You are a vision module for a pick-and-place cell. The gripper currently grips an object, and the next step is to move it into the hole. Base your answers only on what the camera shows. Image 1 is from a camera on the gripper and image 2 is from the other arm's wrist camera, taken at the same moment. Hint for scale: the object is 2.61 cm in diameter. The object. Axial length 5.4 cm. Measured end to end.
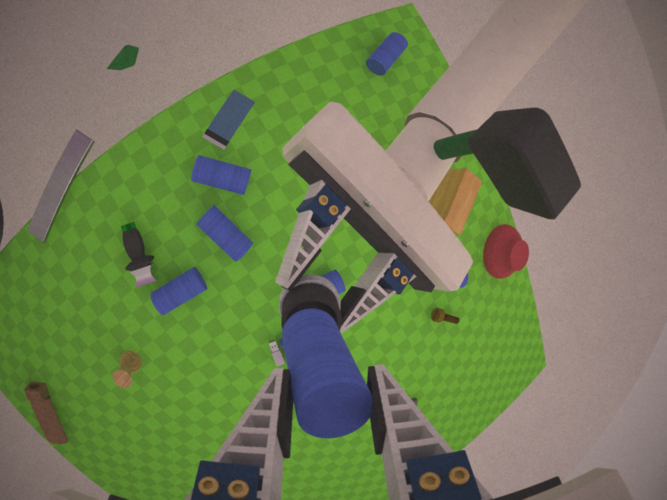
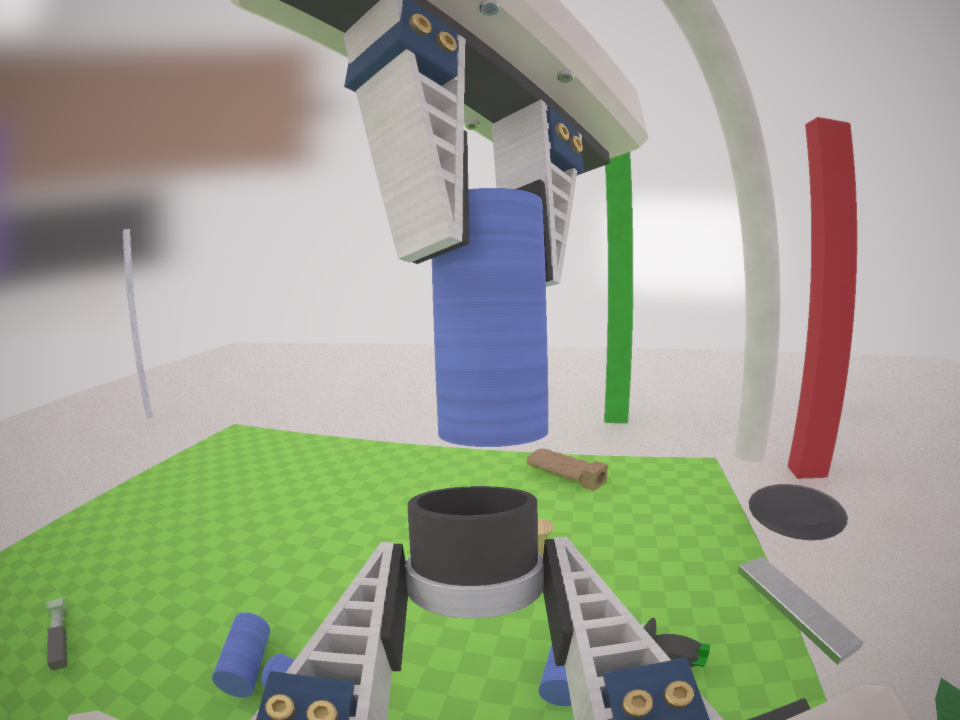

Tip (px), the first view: [309, 333]
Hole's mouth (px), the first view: [311, 323]
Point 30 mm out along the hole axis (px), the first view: [316, 360]
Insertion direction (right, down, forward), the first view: [-0.12, -0.35, 0.93]
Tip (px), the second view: [493, 432]
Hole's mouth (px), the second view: [472, 499]
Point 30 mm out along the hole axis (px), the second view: [468, 378]
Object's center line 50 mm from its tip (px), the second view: [486, 219]
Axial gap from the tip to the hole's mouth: 17 mm
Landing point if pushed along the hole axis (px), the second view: [495, 501]
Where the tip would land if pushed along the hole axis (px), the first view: [307, 314]
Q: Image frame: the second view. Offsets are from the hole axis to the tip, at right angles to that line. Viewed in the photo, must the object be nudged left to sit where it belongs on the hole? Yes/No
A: Yes
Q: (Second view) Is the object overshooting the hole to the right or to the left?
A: right
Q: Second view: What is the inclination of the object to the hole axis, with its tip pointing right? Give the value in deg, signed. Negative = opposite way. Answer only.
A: 0
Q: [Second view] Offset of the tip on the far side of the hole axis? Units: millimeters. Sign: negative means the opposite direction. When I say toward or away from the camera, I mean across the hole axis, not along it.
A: -3
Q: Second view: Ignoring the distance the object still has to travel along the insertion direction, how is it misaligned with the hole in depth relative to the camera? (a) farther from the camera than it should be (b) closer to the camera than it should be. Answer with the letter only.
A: b
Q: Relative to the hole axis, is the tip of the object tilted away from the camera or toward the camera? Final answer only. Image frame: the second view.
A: Away
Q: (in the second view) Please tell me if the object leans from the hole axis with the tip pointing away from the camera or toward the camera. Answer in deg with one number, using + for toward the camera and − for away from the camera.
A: -8
